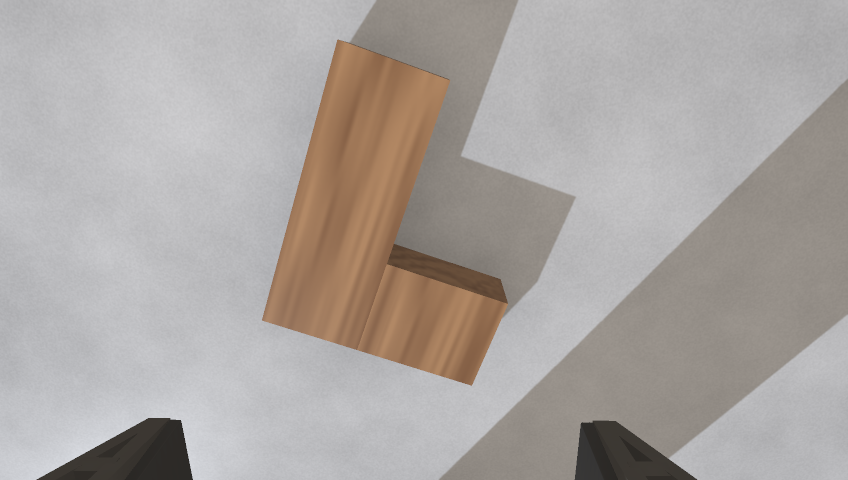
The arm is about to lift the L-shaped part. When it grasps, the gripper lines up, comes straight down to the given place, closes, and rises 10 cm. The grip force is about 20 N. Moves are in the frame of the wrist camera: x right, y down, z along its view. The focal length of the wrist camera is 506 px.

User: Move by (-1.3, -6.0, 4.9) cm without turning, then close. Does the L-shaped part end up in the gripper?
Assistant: Yes

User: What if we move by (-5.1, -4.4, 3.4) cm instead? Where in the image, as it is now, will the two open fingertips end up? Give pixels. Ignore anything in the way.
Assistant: (49, 221) and (328, 220)

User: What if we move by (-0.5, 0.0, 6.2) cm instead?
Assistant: (268, 369) and (498, 370)

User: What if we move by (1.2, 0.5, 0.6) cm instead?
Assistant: (265, 471) and (629, 474)
